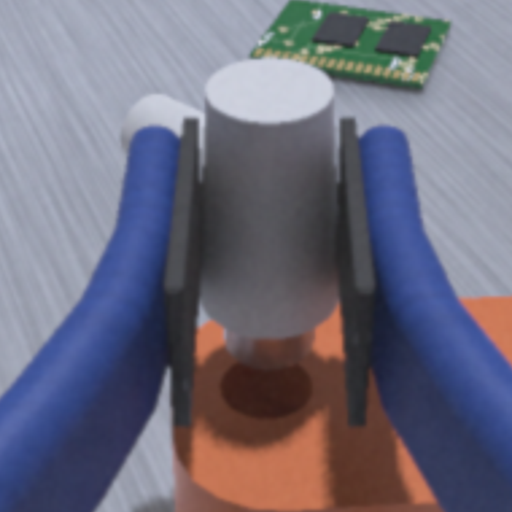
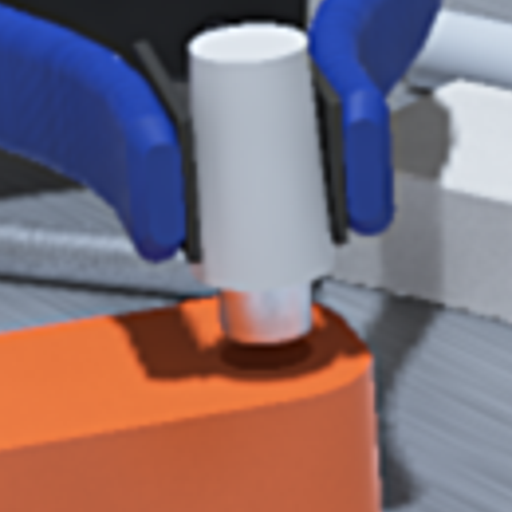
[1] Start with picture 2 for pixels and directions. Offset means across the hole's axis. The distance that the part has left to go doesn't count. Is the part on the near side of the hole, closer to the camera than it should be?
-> Yes
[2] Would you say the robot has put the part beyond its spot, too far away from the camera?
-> No
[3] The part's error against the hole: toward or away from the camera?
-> Toward
